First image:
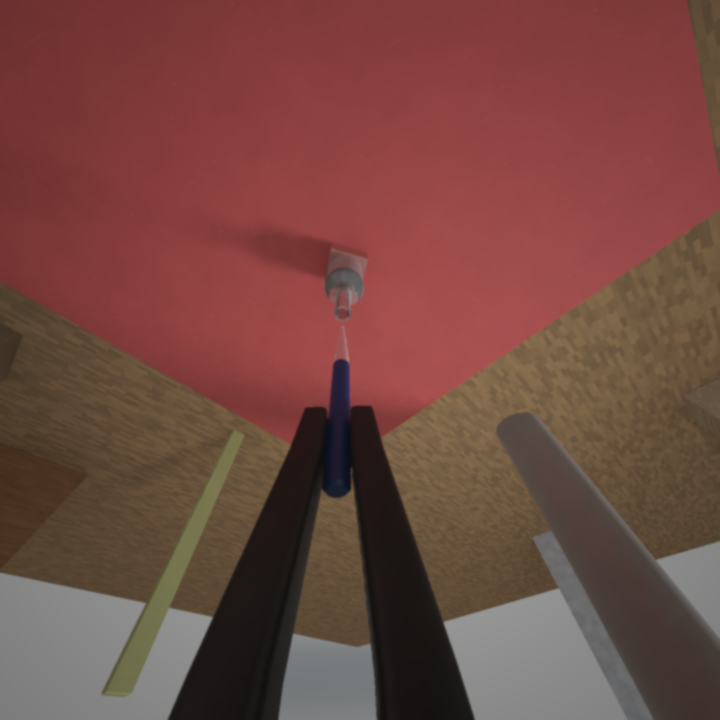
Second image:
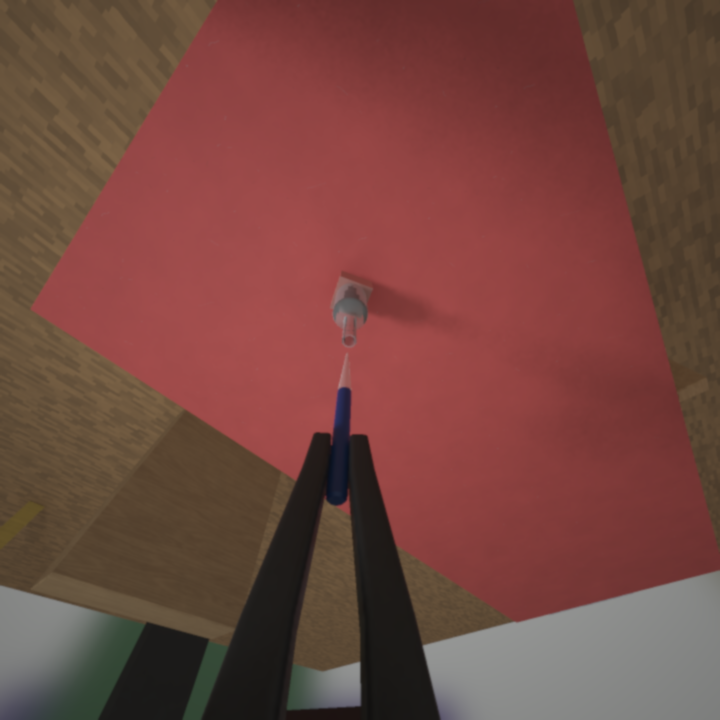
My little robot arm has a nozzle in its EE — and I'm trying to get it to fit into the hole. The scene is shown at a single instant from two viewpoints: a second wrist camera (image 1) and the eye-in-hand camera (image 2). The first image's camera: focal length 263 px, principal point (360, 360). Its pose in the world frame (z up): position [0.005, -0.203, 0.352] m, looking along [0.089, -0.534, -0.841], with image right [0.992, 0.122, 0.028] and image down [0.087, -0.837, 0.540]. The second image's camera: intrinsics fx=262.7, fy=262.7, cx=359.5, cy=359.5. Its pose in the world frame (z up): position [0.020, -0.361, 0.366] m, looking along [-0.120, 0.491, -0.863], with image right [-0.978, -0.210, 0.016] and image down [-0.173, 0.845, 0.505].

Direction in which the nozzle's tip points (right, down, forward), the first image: [-0.04, -0.53, 0.85]
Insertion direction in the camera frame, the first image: [-0.03, -0.54, 0.84]
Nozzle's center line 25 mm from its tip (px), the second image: (345, 373)
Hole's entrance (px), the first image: (342, 314)
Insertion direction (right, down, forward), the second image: [-0.02, -0.51, 0.86]
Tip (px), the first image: (342, 326)

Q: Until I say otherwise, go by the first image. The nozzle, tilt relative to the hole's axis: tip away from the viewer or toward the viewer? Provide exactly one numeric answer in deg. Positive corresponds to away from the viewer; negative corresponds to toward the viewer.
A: 1
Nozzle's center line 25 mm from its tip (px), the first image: (341, 346)
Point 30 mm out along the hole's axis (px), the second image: (348, 361)
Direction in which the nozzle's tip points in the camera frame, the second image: [0.00, -0.52, 0.86]
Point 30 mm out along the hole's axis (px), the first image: (340, 334)
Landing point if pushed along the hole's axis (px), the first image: (343, 314)
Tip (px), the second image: (347, 353)
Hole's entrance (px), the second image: (349, 341)
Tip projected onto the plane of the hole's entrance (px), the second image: (348, 341)
